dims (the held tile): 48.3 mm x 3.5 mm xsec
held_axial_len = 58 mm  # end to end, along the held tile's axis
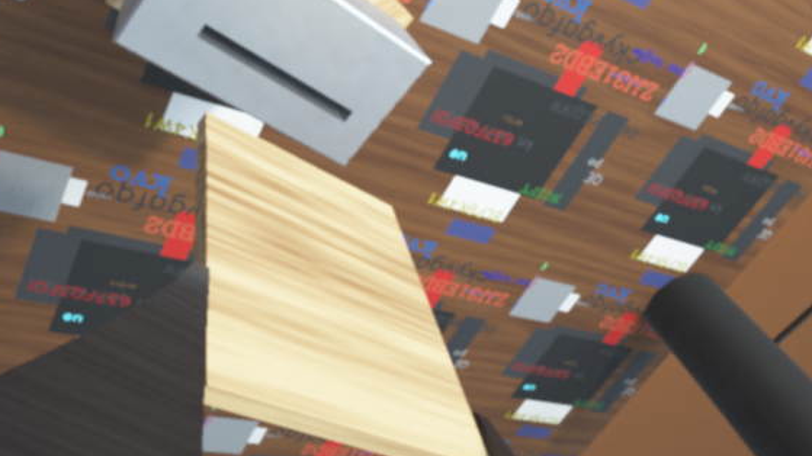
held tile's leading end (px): [301, 167]
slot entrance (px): [279, 76]
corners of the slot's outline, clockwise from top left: [205, 23], [353, 111], [344, 122], [196, 36]
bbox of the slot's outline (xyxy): [196, 23, 353, 122]
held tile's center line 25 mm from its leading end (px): [319, 253]
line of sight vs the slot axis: 27.4 degrees
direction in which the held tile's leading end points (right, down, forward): [-0.17, -0.50, 0.85]
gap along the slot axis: 41.9 mm
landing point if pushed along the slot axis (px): [276, 79]
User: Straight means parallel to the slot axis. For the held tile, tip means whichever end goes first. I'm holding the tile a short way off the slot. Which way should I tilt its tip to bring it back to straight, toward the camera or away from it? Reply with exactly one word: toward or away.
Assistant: away
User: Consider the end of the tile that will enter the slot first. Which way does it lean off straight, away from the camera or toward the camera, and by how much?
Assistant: Toward the camera, 2.0°
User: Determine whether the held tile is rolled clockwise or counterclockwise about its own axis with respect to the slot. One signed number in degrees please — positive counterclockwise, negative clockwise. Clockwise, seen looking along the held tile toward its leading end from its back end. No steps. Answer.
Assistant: 0.3
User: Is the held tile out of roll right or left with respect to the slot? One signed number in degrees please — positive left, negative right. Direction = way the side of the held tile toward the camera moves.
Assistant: 0.3
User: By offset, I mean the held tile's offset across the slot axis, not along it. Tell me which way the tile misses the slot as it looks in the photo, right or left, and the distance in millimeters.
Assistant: Left, 1.1 millimeters
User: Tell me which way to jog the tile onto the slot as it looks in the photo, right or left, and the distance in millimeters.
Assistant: Right, 1.1 millimeters
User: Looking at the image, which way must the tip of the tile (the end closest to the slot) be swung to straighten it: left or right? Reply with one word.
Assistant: left
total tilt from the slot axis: 3.0 degrees
